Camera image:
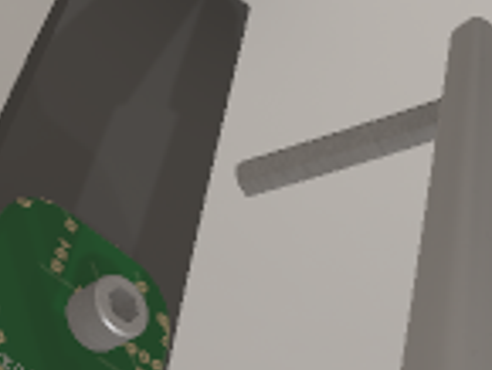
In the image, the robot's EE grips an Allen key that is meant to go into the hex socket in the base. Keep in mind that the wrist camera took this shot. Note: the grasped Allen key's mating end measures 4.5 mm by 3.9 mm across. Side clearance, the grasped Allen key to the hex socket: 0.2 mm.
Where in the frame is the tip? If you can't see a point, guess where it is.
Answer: (243, 179)

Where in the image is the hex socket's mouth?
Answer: (123, 304)

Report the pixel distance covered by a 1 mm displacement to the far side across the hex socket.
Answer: 5.5

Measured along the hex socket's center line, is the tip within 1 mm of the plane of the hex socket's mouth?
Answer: No

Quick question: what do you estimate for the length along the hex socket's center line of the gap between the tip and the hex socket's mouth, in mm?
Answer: 24.5 mm

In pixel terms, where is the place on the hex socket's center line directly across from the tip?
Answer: (259, 229)

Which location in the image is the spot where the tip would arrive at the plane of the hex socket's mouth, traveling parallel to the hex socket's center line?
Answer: (111, 259)

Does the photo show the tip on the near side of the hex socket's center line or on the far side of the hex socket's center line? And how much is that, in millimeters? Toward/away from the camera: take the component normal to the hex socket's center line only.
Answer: Far side, 2.5 mm

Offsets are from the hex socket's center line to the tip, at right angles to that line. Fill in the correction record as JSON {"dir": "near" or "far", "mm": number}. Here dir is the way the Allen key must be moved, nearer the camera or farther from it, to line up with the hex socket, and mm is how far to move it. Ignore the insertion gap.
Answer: {"dir": "near", "mm": 2.5}

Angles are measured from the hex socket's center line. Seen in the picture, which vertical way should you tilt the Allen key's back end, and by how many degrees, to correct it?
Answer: Up, 13°

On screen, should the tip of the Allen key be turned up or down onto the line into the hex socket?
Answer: down

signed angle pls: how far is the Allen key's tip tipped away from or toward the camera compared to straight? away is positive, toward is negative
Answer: -10°

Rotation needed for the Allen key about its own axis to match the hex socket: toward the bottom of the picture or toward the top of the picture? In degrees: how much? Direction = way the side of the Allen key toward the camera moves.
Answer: Can't tell exactly from this view: probably between 17 degrees up and 15 degrees down. A closer look or another angle would help.

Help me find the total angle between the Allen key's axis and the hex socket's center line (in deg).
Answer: 16 degrees
